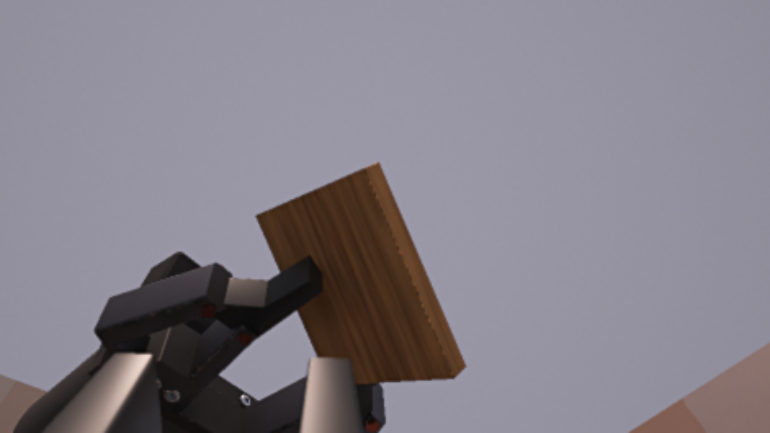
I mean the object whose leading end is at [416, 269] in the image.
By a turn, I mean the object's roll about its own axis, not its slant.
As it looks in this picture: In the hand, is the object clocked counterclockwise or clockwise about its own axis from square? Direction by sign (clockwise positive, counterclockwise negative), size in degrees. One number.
32
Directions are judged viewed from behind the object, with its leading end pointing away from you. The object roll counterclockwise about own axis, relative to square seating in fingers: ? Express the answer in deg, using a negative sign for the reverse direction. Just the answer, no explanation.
32
